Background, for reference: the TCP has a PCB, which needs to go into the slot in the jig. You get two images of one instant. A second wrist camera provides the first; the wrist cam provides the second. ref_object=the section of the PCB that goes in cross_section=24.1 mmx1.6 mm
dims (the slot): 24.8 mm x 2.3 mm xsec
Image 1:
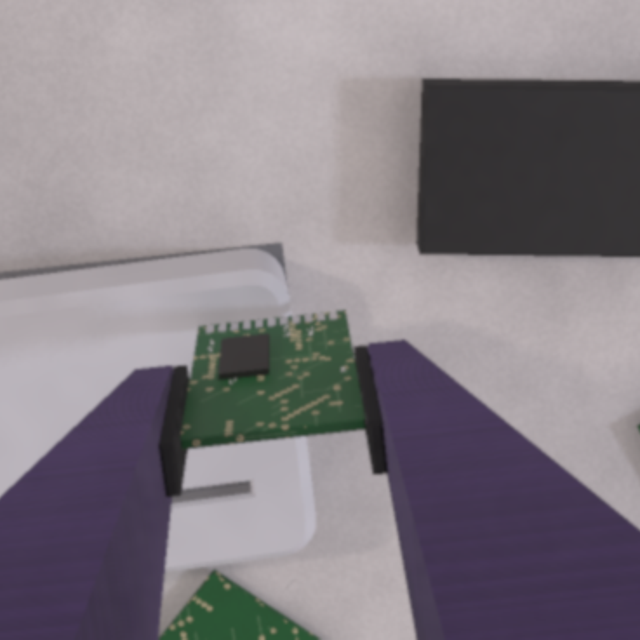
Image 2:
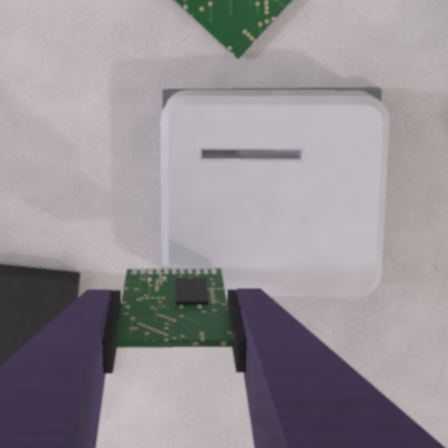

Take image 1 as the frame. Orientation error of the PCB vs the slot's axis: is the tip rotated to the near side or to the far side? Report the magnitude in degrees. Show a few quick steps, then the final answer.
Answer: Tip at [272, 322]
30 mm back along its center line: [272, 394]
If it were straight, that would be at [284, 394]
The difference has a component of 0.6 px to the near side
At about 6.68 px/mm, that's 0.6 / 6.68 = 0.1 mm
Its back end leans asin(0.1 / 30) = 0° that way
=> 0°

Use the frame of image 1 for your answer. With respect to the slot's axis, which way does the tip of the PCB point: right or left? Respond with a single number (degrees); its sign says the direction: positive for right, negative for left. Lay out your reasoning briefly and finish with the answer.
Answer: Tip at [272, 322]
30 mm back along its center line: [272, 394]
If it were straight, that would be at [284, 394]
The difference has a component of 12.0 px left
At about 7.13 px/mm, that's 12.0 / 7.13 = 1.7 mm
Its back end leans asin(1.7 / 30) = 3° that way, so its tip points right
=> 3

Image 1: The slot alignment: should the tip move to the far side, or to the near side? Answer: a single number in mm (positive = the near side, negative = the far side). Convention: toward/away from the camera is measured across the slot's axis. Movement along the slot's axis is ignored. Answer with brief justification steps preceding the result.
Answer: Tip at [272, 322], slot at [178, 498]
Gap along the axis ≈ 2.6 mm
Pushed straight in, it lands at [271, 316]
Its miss has a component of 175.1 px to the near side
Scale that way ≈ 5.58 px/mm
Offset = 175.1 / 5.58 = 31.4 mm
=> -31.4
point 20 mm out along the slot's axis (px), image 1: [176, 559]
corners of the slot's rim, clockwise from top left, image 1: [104, 501], [250, 482], [252, 494], [106, 514]
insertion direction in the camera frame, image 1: [-0.06, -0.22, 0.97]
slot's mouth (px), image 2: [251, 154]
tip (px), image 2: [173, 271]
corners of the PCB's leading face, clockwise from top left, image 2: [126, 268], [221, 268], [221, 274], [126, 274]
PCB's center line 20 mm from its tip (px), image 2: [174, 300]
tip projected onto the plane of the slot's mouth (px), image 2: [174, 268]
